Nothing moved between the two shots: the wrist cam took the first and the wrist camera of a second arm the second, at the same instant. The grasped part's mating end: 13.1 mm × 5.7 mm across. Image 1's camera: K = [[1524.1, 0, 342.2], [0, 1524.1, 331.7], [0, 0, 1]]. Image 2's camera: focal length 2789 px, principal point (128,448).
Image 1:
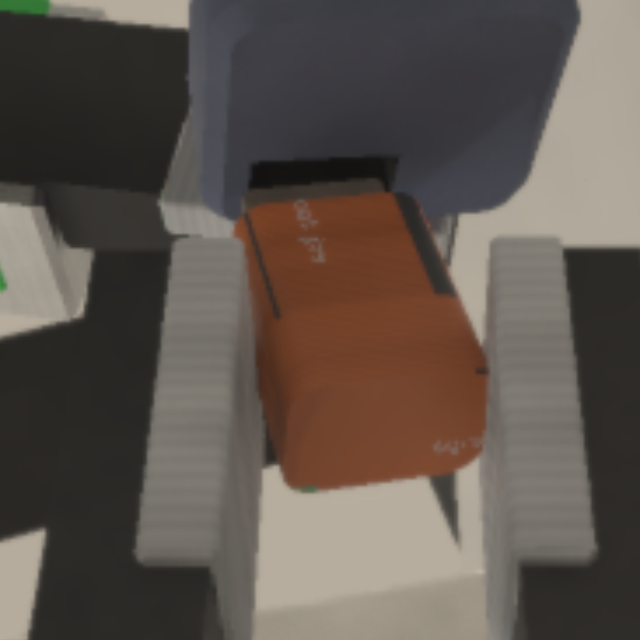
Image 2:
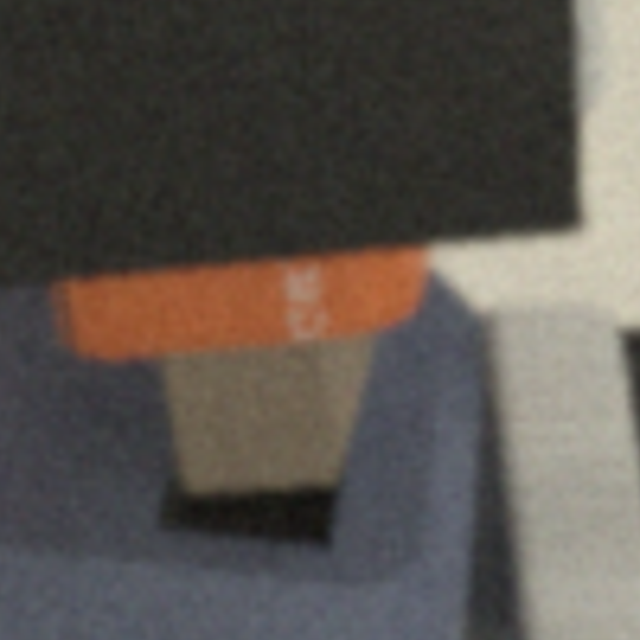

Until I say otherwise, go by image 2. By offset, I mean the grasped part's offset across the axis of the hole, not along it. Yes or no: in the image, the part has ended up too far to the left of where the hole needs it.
No
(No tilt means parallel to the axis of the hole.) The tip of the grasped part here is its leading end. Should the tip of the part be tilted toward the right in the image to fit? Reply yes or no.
no
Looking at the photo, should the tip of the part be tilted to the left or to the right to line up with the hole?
To the left.
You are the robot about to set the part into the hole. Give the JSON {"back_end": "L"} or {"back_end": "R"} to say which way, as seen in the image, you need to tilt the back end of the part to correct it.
{"back_end": "R"}
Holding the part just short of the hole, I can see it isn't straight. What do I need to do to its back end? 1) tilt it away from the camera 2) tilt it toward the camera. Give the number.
2
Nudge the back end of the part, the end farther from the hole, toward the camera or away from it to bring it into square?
Toward the camera
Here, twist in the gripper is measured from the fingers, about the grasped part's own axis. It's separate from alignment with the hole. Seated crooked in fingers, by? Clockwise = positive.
+7°
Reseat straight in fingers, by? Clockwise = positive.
-7°
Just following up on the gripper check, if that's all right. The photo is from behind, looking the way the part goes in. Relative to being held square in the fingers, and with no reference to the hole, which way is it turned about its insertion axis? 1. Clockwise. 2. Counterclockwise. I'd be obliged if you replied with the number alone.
1
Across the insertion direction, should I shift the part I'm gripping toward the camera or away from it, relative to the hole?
I should shift it away from the camera.
